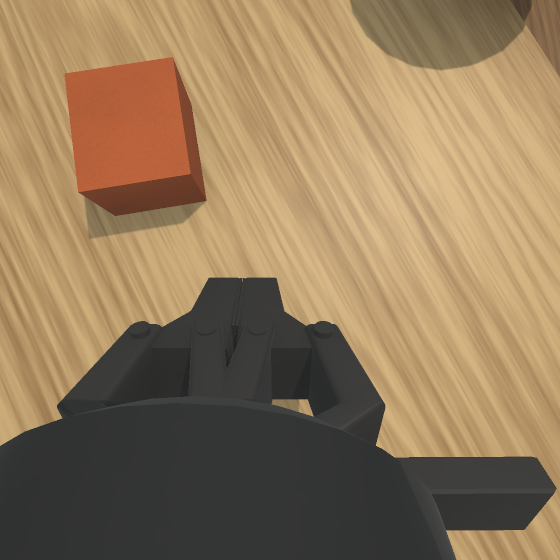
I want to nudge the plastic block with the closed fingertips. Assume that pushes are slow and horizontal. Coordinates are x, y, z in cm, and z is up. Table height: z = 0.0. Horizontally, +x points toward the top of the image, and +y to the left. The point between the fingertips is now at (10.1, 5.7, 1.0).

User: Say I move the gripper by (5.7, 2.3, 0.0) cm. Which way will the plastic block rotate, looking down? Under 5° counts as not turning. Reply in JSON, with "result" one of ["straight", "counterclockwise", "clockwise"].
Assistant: {"result": "counterclockwise"}
